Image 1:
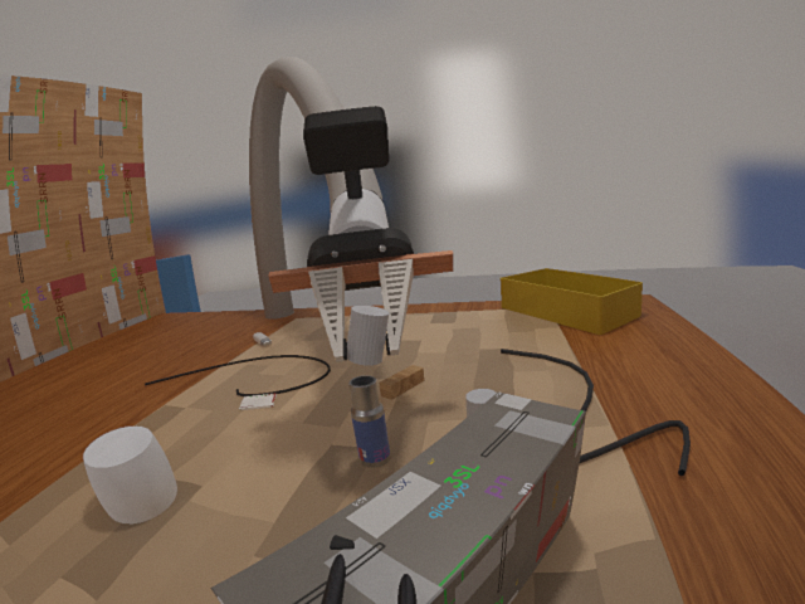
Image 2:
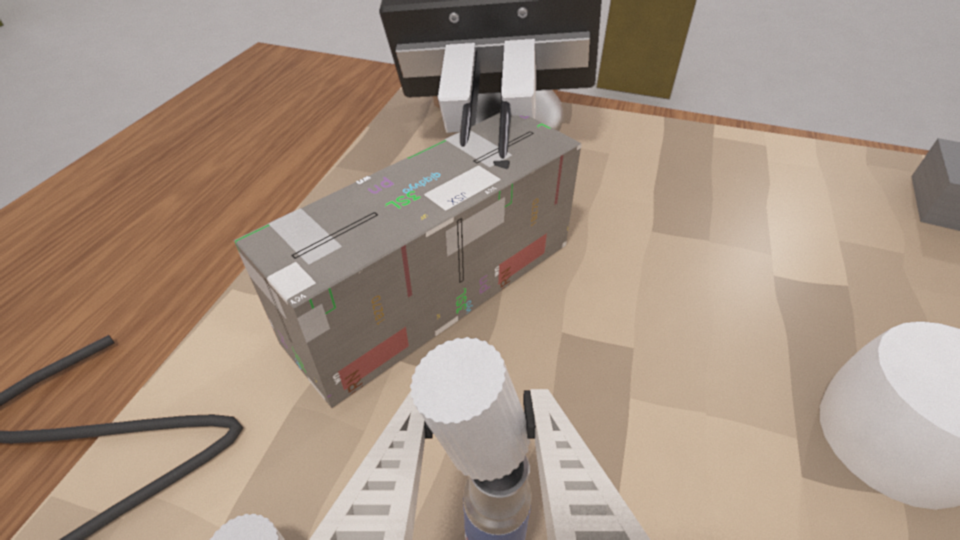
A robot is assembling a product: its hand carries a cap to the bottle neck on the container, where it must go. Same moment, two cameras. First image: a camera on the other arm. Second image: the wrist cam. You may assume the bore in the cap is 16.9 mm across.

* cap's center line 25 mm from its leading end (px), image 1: [369, 316]

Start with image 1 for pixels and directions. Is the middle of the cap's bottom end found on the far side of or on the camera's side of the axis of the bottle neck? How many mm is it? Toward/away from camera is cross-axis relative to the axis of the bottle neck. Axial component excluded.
camera's side, 0.7 mm

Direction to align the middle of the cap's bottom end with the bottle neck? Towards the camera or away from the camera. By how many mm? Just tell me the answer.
away, 0.7 mm
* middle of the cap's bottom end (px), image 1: [363, 358]

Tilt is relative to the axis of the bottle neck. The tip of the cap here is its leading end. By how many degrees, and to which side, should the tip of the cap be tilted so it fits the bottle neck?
15° to the right

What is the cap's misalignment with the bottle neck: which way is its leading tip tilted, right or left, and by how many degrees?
Left, 15 degrees
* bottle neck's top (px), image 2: [499, 466]

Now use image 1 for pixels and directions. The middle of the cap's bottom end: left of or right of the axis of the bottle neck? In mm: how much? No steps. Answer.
right, 2.8 mm

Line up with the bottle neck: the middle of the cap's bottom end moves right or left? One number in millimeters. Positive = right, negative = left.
-2.8
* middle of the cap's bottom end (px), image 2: [489, 439]
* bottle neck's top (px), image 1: [362, 380]
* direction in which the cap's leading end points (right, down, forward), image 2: [0.25, 0.68, 0.69]
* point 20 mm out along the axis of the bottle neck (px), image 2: [501, 429]
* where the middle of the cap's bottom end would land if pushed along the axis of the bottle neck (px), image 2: [488, 464]
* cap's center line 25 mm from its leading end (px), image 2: [461, 386]
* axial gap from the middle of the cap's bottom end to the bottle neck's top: 14.2 mm
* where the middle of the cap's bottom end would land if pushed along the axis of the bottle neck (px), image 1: [367, 380]

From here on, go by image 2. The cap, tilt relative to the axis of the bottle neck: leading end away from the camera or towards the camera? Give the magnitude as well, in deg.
away, 1 degree

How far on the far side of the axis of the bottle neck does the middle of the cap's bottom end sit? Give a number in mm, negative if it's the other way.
+0.3
